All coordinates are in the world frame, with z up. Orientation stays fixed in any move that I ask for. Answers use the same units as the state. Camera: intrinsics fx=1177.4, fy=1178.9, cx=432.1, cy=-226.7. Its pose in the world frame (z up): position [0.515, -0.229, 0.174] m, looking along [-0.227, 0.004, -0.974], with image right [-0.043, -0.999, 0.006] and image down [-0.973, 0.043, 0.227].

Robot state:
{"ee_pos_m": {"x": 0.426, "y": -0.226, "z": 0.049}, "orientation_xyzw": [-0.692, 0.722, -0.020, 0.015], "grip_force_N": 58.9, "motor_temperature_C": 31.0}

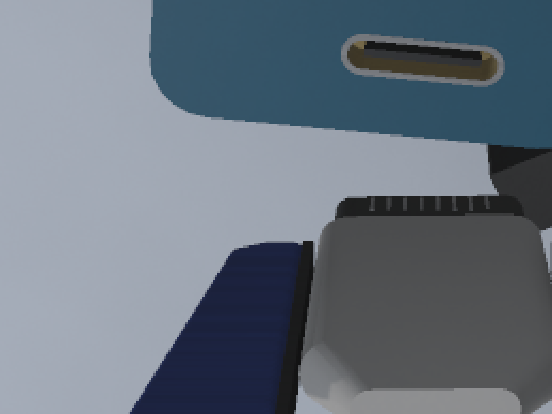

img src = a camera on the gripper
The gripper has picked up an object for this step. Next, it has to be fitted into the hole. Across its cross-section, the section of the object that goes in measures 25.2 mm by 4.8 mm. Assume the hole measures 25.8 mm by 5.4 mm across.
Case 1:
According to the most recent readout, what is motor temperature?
31.0 C
